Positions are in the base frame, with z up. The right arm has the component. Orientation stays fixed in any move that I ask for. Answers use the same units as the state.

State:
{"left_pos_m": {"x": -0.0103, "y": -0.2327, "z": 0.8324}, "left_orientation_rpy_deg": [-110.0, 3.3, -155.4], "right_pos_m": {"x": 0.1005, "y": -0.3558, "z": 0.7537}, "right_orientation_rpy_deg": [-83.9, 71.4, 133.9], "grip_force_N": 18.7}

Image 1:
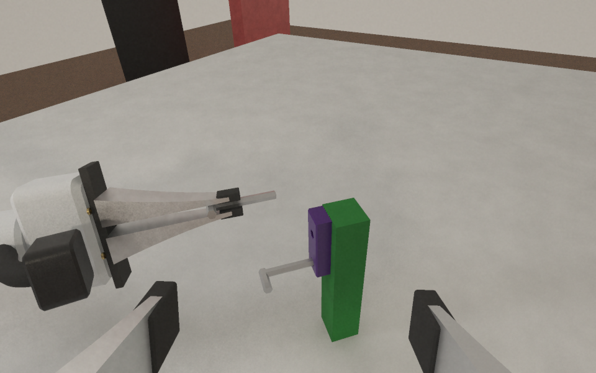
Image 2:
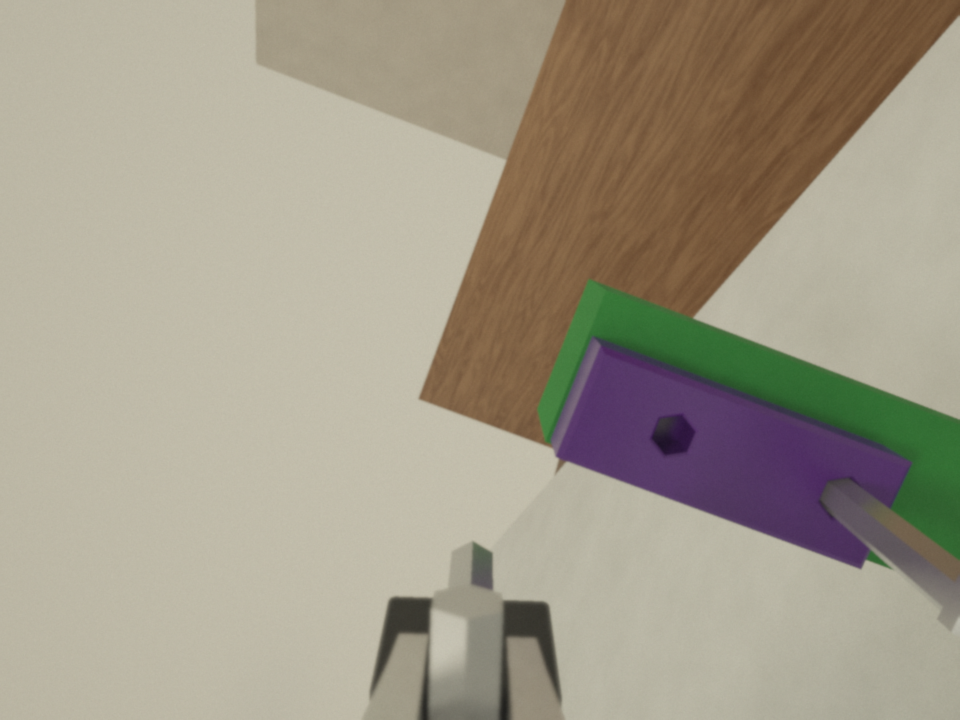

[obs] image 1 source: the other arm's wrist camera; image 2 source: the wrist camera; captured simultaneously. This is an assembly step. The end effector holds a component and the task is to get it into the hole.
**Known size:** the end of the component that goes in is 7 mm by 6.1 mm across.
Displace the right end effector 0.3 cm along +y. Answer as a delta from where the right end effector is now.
{"x": 0.0000, "y": 0.0030, "z": 0.0000}

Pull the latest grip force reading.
18.7 N
